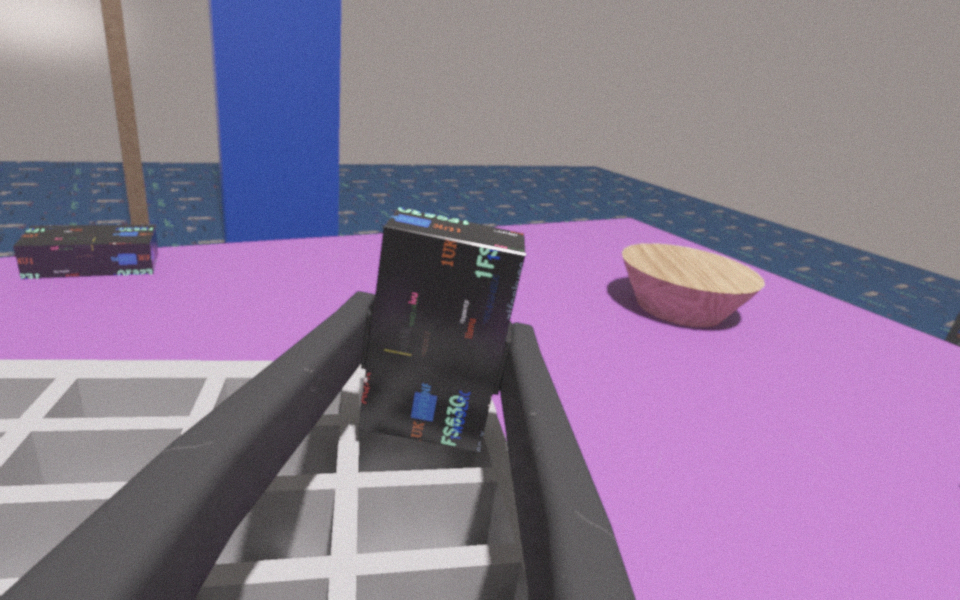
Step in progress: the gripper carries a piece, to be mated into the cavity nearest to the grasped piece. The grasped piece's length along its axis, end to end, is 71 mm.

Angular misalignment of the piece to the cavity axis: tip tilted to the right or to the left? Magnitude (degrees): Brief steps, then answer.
Tip at (423, 421)
50 mm back along its center line: (447, 292)
If it were straight, that would be at (435, 290)
The difference has a component of 11.6 px to the right
At about 3.2 px/mm, that's 11.6 / 3.2 = 3.6 mm
Its top leans asin(3.6 / 50) = 4° that way, so its tip points to the left
Final answer: 4 degrees left
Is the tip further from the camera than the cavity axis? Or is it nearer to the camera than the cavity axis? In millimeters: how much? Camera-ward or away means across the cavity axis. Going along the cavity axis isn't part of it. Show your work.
Tip at (423, 421), cavity at (423, 445)
Gap along the axis ≈ 4.8 mm
Pushed straight in, it lands at (422, 433)
Its miss has a component of 12.2 px further from the camera
Scale that way ≈ 1.84 px/mm
Offset = 12.2 / 1.84 = 6.6 mm
Final answer: 6.6 mm further
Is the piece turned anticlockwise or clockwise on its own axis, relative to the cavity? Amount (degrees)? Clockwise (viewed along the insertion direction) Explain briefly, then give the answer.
Across its tip, its midline runs from (366, 410) to (481, 432)
Matched to the cavity, that would run from (364, 419) to (480, 424)
So it's rolled about 14° clockwise
Final answer: 14 degrees clockwise
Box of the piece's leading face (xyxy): [357, 393, 482, 452]
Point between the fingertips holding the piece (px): (440, 334)
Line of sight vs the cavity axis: 51 degrees
